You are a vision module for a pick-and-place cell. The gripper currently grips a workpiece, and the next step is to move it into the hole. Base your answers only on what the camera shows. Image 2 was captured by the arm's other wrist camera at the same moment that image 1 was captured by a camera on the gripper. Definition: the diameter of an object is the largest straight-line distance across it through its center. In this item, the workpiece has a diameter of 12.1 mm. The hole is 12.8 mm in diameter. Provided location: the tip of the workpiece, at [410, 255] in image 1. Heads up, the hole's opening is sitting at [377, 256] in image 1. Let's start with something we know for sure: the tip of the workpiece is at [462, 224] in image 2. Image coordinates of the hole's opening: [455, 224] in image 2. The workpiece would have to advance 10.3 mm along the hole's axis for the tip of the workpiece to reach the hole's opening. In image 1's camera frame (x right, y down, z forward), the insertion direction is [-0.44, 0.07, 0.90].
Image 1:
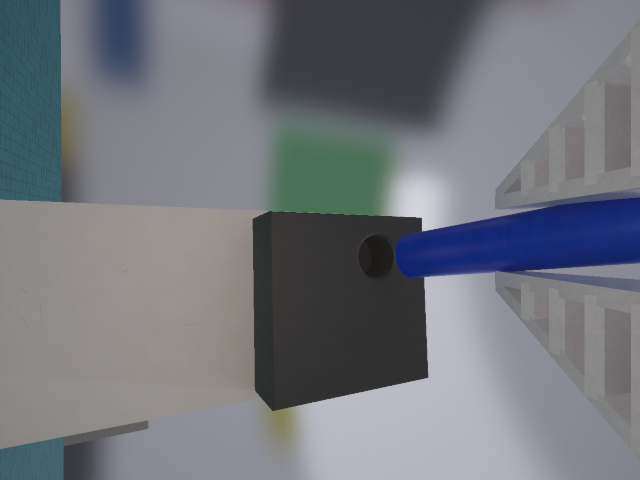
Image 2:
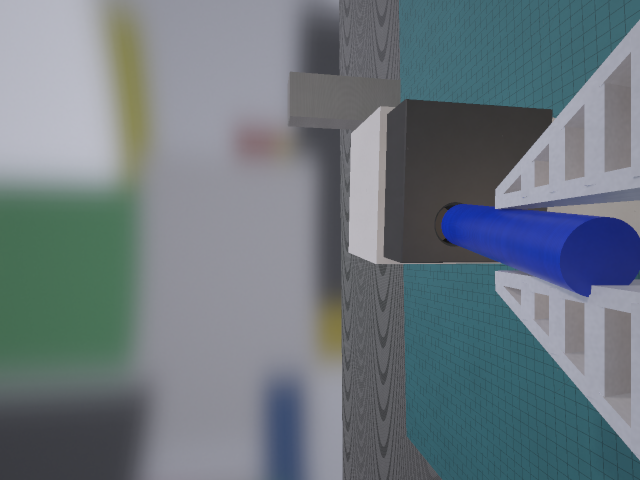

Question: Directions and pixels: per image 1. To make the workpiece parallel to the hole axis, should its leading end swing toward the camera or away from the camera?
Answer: Away
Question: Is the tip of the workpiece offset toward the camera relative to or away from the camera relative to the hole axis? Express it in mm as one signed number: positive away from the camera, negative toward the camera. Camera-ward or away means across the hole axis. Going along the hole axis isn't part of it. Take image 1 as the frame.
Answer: +3.7
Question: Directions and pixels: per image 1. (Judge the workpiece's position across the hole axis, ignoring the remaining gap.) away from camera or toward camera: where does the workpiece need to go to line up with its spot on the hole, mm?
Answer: toward camera, 3.7 mm
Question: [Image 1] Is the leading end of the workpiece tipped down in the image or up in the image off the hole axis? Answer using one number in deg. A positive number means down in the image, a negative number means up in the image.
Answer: +4
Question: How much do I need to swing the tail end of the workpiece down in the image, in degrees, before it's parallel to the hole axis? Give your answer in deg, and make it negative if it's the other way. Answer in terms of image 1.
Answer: +4
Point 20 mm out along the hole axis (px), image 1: [424, 254]
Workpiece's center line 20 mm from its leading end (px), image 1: [477, 247]
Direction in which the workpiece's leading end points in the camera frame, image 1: [-0.57, 0.14, 0.81]
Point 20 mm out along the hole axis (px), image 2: [495, 226]
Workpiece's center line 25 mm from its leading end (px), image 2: [506, 235]
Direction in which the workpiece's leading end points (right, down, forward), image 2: [0.01, -0.14, 0.99]
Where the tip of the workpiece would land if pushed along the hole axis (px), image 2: [444, 224]
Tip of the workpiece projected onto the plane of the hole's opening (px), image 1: [388, 256]
